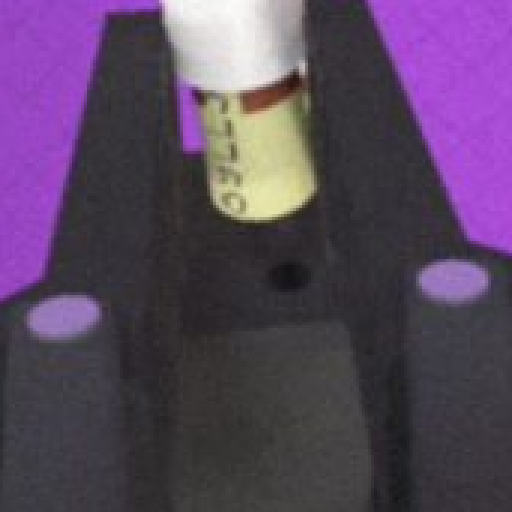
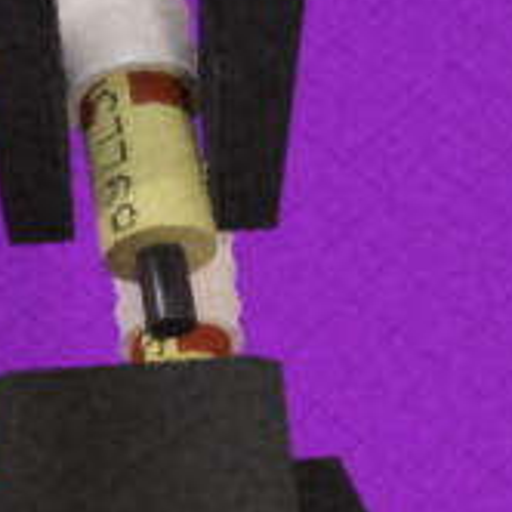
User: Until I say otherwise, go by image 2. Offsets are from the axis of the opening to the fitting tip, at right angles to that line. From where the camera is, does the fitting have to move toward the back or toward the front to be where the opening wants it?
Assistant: back
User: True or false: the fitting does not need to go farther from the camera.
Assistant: False
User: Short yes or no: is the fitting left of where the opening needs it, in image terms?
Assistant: Yes
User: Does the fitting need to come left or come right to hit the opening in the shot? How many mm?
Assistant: Right, 1.5 mm
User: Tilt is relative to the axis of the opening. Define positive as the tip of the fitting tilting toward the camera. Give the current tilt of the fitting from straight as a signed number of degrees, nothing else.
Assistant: -3
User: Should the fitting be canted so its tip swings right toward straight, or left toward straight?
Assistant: Left
